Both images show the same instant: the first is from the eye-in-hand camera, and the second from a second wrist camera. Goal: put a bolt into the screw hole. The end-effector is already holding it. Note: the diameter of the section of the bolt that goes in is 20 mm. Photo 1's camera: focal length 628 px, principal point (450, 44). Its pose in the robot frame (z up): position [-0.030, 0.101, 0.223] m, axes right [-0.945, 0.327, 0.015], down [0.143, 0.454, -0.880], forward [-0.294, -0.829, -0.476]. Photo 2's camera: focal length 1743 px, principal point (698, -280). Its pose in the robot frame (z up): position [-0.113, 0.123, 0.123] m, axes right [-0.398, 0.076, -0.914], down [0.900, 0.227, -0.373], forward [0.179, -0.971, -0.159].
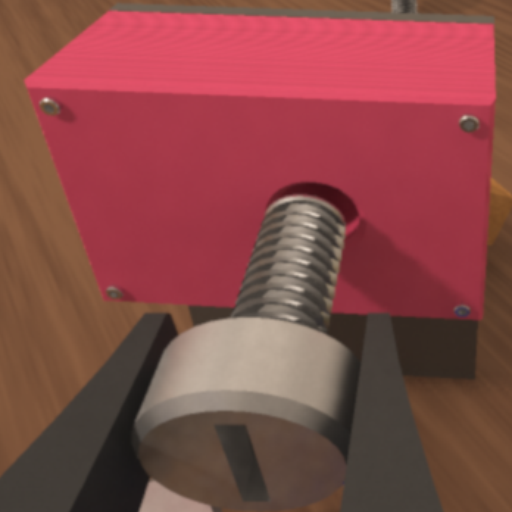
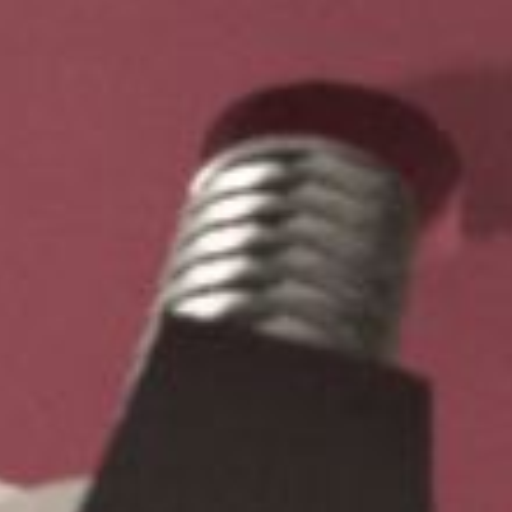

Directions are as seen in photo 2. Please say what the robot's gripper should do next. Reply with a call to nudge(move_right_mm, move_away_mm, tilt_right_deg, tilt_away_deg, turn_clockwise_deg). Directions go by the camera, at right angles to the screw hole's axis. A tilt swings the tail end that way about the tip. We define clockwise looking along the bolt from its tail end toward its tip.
nudge(2.1, -1.4, -4, 3, 0)
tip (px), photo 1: (305, 222)
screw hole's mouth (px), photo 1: (315, 220)
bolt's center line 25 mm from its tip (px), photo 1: (281, 317)
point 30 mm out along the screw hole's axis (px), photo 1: (280, 329)
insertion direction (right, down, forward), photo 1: [0.05, -0.47, 0.88]
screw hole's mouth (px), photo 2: (341, 183)
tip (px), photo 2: (306, 210)
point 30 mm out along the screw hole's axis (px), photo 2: (237, 504)
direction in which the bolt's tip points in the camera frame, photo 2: [0.00, -0.53, 0.85]
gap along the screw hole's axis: 2.6 mm
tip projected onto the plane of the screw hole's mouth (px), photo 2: (314, 187)
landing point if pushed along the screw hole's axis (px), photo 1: (308, 214)
